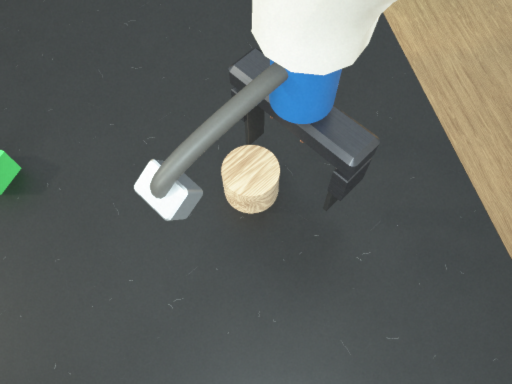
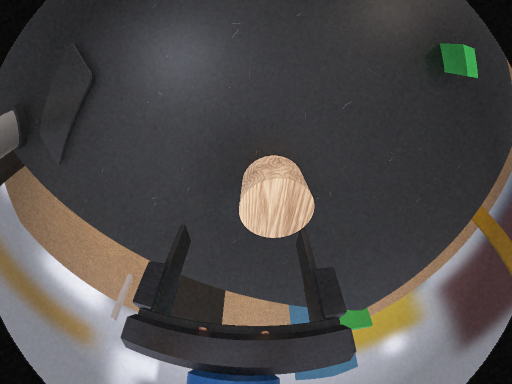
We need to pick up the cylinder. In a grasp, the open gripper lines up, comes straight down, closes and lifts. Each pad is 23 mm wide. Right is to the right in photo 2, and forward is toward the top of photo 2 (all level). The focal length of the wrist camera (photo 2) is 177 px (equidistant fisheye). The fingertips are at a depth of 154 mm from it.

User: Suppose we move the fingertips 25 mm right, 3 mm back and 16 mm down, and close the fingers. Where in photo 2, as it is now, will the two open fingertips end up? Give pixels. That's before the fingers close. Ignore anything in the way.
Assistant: [217, 225] and [318, 225]

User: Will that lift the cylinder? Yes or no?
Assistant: No

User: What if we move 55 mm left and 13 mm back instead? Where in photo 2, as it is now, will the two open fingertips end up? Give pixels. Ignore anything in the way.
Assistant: [146, 237] and [238, 245]

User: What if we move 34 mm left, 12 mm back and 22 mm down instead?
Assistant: [169, 224] and [260, 228]
